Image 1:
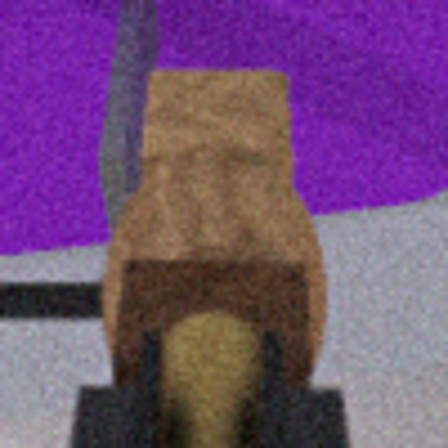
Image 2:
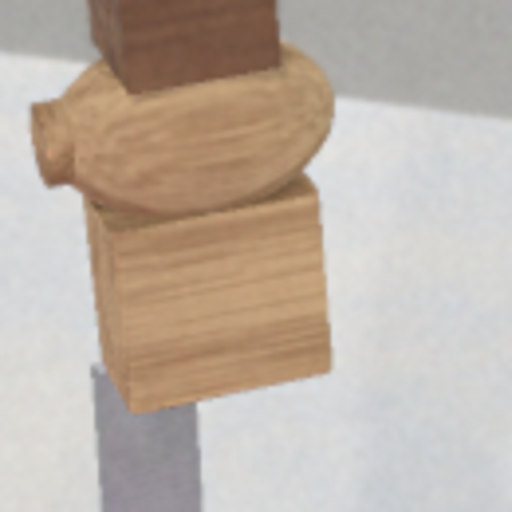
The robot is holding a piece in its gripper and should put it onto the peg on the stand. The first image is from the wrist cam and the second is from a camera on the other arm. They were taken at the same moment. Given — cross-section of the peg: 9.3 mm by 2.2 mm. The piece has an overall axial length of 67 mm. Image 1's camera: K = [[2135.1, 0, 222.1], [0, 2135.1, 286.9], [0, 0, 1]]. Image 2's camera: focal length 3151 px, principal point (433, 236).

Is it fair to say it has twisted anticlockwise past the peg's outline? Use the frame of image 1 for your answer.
No

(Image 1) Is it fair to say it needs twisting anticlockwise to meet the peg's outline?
Yes

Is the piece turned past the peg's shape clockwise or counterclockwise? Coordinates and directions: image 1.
clockwise

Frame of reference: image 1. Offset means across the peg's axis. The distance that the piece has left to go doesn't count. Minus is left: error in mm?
8.2 mm

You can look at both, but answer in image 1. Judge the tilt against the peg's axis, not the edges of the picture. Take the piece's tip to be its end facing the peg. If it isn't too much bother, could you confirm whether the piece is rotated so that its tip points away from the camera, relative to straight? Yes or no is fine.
No

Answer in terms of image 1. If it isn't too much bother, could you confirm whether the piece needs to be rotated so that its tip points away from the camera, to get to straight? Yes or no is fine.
Yes

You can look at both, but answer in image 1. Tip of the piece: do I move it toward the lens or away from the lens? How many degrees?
Away from the lens, 2°

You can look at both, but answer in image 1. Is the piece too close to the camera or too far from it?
Too close

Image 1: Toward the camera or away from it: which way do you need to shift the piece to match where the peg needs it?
Away
